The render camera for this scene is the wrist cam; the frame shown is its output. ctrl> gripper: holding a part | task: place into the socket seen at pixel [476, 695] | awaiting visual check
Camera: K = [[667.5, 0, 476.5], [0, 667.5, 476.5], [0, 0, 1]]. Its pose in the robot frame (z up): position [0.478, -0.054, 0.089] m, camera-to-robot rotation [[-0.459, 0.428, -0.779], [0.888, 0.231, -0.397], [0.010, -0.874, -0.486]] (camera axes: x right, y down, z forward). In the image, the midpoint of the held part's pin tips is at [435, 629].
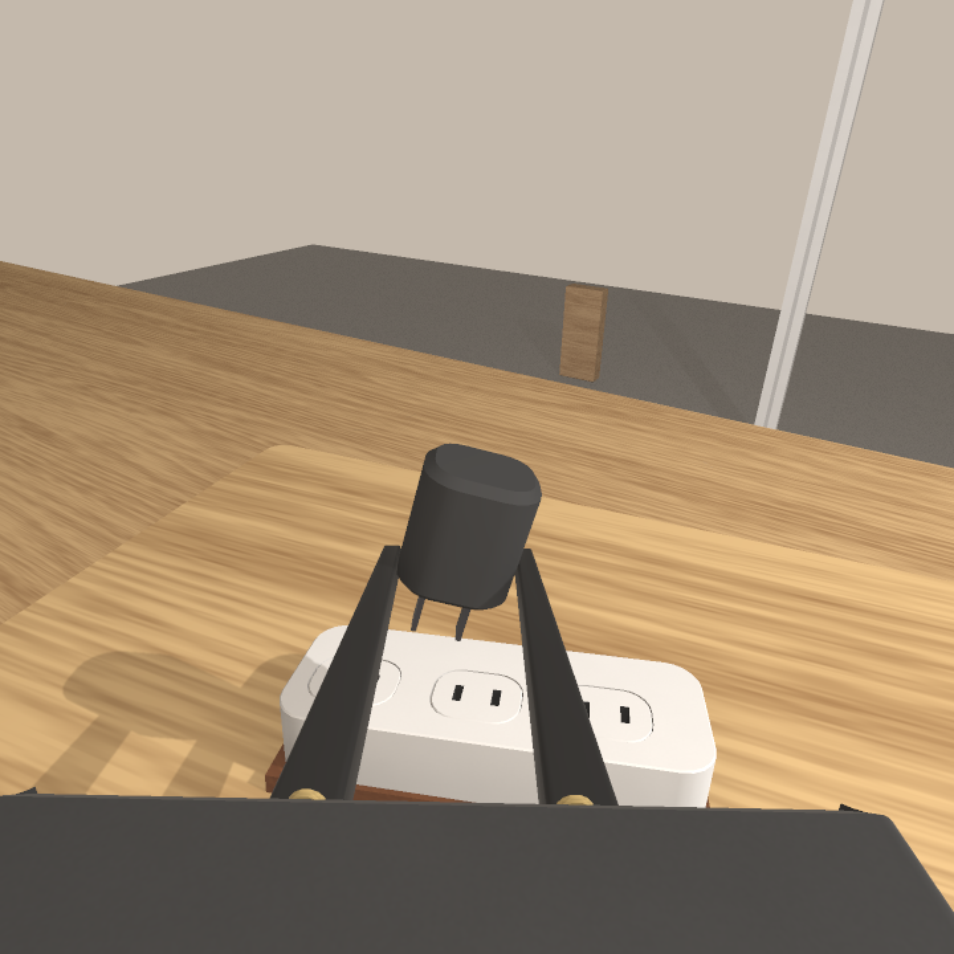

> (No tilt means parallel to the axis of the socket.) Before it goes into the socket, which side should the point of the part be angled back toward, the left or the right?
It should be angled back toward the right.
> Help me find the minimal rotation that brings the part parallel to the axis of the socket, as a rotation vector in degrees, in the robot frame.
[13, 4, 2]
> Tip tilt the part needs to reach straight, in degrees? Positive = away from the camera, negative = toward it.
-3°
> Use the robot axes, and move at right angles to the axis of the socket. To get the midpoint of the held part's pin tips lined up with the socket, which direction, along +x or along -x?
-x
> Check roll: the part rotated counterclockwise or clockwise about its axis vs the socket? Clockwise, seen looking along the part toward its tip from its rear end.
Counterclockwise
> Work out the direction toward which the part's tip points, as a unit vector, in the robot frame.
[0.18, -0.19, -0.96]
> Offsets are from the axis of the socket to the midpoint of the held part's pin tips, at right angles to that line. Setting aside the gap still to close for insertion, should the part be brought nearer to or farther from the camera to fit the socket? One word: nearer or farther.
farther
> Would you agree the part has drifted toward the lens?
Yes
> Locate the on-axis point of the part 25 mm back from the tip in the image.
[458, 556]
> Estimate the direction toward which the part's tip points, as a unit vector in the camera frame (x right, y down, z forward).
[-0.26, 0.87, 0.41]
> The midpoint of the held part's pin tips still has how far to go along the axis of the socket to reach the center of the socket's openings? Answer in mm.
38.5 mm
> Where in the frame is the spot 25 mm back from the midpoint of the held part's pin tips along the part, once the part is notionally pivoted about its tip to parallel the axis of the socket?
[436, 551]
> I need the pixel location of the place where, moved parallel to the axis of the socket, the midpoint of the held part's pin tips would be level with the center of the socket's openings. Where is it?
[435, 736]
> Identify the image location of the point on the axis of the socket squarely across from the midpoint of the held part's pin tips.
[480, 594]
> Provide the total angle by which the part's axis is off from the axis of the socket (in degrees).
14
